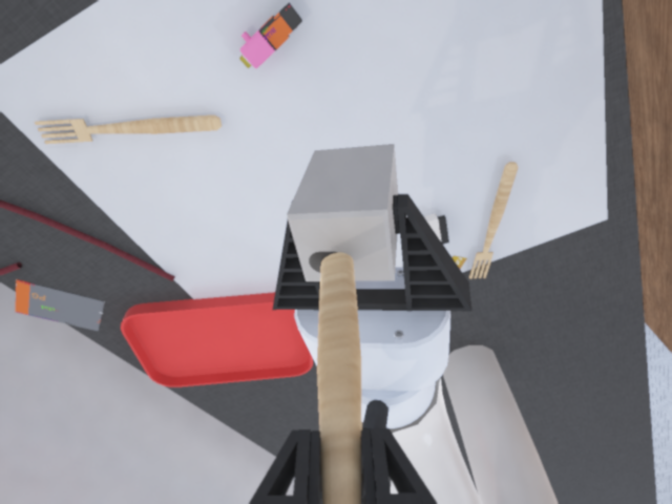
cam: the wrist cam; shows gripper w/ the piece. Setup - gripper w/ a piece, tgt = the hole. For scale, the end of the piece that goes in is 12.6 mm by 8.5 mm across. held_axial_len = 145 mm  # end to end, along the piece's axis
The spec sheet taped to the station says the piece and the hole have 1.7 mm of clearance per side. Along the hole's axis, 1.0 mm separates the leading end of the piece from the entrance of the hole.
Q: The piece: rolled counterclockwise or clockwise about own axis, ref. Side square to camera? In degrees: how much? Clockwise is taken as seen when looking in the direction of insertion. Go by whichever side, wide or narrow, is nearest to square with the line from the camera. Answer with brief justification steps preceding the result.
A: Across its leading end, its midline runs from [327, 260] to [346, 256]
Square to the camera, that would run from [327, 258] to [346, 258]
So it's rolled about 14° counterclockwise
So: Counterclockwise, 14 degrees
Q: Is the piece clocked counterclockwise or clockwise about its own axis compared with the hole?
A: Counterclockwise
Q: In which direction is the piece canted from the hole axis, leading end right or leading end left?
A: Left
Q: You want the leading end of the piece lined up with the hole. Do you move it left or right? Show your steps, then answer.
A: Leading end at [337, 258], hole at [327, 262]
Gap along the axis ≈ 1.0 mm
Pushed straight in, it lands at [337, 256]
Its miss has a component of 8.0 px right
Scale that way ≈ 2.5 px/mm
Offset = 8.0 / 2.5 = 3.2 mm
So: Left
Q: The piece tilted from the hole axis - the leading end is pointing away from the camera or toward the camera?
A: Away
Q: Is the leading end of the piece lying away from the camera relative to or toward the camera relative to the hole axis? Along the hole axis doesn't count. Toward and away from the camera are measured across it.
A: Toward
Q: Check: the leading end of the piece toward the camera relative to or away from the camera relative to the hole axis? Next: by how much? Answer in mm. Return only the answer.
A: Toward, 4.3 mm
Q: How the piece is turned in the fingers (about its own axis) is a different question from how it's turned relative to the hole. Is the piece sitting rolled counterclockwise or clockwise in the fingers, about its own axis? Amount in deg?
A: Counterclockwise, 14 degrees
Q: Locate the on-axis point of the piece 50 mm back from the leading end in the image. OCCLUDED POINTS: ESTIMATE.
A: [339, 349]
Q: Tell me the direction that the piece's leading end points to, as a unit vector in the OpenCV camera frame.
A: [-0.01, -0.51, 0.86]
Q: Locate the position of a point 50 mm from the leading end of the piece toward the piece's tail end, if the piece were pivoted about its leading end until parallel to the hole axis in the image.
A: [311, 367]
